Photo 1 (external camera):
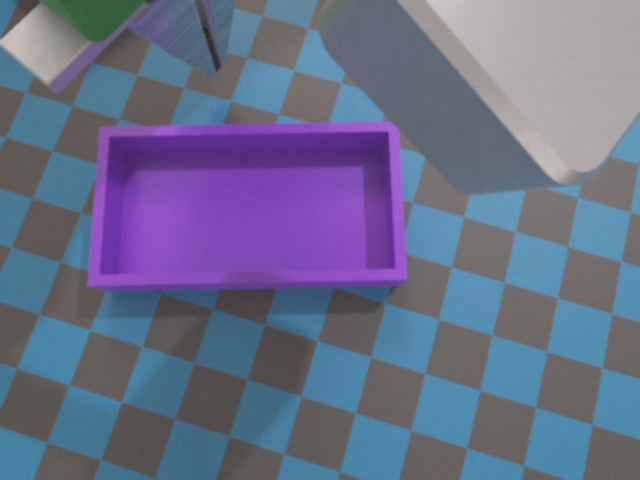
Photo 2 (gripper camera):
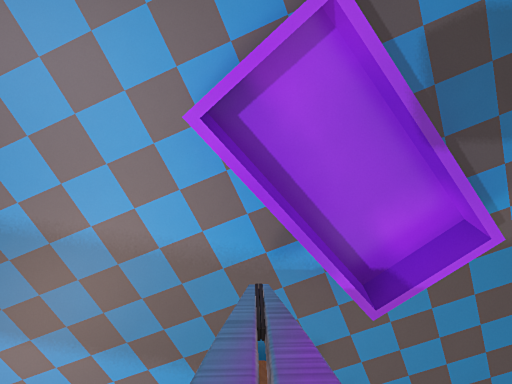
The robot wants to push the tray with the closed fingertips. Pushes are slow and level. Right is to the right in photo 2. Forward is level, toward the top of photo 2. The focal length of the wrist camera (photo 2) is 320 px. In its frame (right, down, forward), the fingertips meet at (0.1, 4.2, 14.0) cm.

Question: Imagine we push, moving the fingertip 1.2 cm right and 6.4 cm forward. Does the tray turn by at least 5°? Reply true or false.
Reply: true

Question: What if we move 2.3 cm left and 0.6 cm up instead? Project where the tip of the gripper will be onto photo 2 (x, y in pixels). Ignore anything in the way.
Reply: (202, 299)

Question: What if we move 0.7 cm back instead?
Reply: (258, 301)

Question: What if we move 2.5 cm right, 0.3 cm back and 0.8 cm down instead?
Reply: (311, 281)

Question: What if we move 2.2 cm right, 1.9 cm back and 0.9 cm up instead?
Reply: (309, 336)
